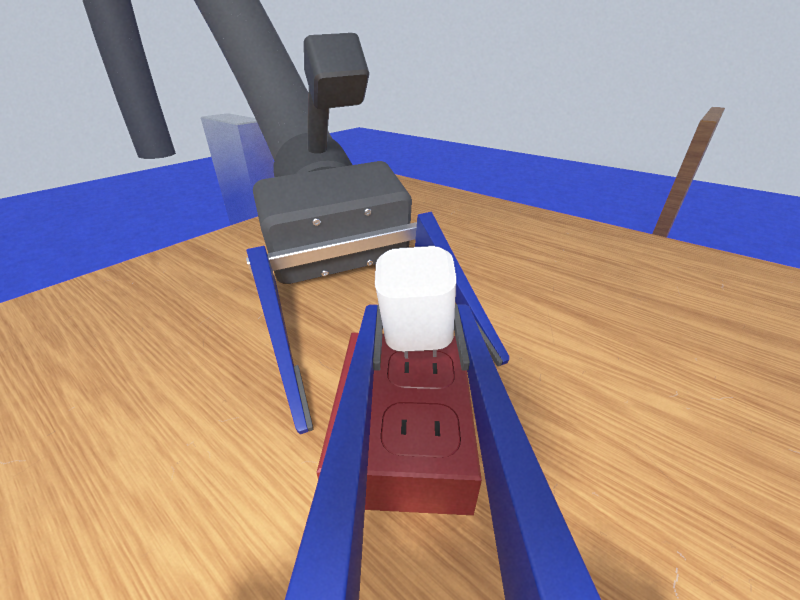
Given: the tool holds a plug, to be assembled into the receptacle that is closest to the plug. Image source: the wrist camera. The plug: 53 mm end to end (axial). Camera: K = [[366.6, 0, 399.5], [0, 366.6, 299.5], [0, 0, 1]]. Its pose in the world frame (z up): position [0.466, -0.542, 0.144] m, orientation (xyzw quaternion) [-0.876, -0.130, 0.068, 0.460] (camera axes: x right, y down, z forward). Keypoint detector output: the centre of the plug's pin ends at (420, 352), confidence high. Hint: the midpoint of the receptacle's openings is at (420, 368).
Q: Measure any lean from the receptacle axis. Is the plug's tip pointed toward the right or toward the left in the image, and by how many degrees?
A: Toward the right, 4°
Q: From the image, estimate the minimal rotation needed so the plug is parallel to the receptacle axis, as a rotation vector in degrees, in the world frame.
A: [-14, 1, 0]
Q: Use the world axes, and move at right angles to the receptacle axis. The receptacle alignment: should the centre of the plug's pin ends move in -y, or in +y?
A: -y
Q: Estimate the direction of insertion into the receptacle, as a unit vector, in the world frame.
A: [0.00, 0.00, -1.00]
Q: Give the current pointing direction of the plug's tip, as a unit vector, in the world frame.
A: [0.01, 0.23, -0.97]
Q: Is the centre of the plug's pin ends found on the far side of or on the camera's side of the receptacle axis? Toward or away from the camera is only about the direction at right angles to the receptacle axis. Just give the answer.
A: Far side
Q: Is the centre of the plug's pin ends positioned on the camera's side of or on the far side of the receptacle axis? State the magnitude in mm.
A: 5.3 mm to the far side
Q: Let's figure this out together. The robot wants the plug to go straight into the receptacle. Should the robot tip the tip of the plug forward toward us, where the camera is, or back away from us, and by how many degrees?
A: Forward toward us, 13 degrees.
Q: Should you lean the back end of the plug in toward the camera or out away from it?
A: away
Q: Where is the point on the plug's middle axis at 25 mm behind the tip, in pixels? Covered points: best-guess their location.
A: (418, 317)
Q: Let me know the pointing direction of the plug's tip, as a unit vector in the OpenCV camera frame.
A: [0.08, 0.67, 0.73]
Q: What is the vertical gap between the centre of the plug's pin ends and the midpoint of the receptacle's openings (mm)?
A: 4.6
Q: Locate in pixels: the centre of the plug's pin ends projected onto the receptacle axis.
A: (421, 360)
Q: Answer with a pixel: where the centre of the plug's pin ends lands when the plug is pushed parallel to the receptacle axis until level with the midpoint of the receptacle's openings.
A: (420, 359)
